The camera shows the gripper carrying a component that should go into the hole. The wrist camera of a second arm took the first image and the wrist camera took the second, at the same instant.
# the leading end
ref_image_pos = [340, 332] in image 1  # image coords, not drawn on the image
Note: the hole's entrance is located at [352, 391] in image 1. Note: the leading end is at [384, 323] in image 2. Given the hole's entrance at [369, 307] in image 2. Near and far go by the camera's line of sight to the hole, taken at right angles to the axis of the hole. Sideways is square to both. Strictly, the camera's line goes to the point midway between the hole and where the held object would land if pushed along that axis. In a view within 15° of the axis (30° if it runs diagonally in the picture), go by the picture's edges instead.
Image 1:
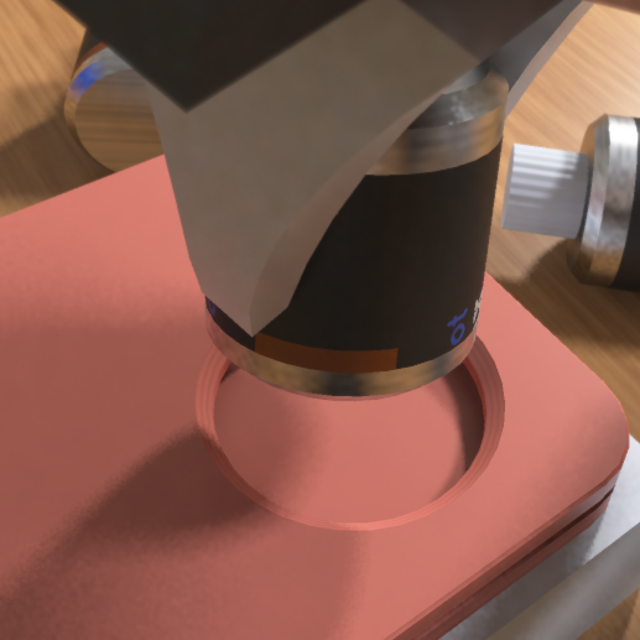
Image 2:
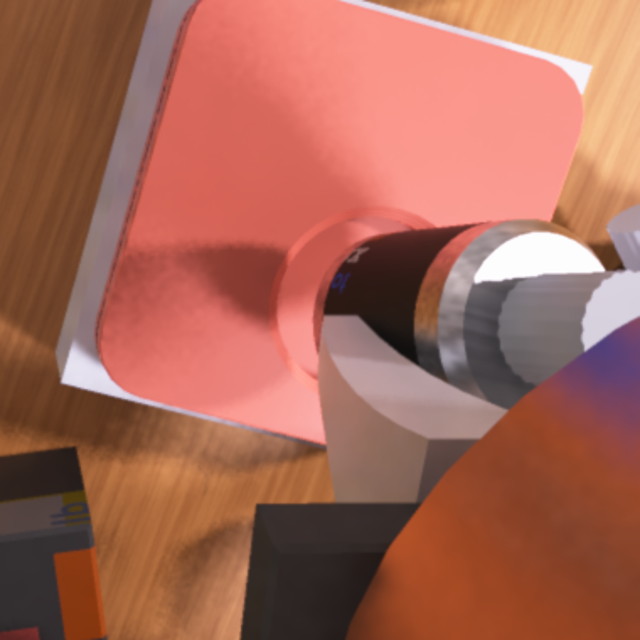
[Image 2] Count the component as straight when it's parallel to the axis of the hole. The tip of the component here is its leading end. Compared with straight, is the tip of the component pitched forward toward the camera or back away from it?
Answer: The tip is pitched forward toward the camera.
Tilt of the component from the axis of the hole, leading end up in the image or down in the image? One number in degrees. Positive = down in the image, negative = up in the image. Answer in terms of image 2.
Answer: +15
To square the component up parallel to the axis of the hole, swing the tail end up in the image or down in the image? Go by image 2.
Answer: down
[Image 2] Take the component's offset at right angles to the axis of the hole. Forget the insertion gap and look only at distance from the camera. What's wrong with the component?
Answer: Too close to the camera.
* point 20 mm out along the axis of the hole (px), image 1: [363, 271]
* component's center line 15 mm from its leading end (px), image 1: [350, 205]
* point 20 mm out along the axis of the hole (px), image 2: [422, 333]
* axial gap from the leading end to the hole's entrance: 13 mm
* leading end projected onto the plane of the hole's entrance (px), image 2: [352, 307]
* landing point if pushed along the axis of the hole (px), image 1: [334, 407]
